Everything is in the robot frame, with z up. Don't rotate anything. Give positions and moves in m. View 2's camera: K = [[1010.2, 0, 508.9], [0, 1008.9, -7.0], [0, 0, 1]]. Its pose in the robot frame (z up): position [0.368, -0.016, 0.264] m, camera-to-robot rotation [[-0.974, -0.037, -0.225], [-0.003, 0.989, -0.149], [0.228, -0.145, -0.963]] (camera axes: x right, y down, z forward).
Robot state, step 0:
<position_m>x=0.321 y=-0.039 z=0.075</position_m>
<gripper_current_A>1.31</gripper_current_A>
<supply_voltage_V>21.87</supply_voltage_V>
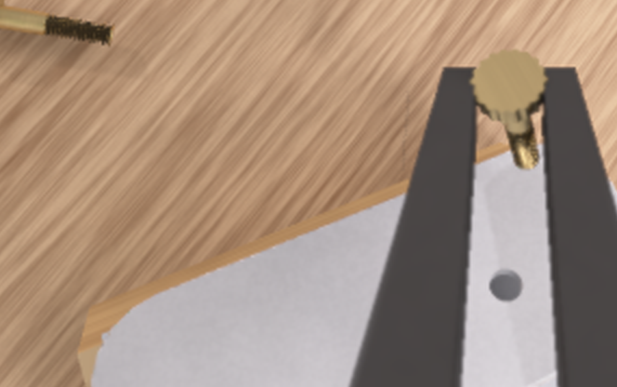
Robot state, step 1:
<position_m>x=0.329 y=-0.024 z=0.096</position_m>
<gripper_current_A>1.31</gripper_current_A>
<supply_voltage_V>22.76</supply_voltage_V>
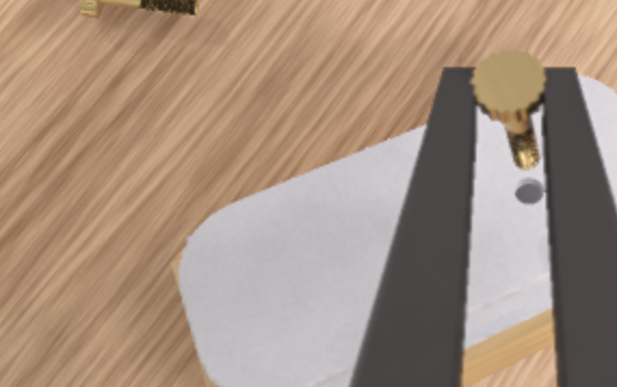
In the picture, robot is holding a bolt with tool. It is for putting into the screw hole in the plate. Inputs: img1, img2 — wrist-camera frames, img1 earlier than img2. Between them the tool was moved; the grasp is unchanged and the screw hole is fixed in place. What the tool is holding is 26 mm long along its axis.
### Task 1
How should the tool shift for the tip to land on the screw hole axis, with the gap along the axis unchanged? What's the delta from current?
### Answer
x=-0.001 y=-0.002 z=-0.001
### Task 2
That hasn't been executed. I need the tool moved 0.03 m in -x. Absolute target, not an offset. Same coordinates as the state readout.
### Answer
x=0.299 y=-0.024 z=0.096
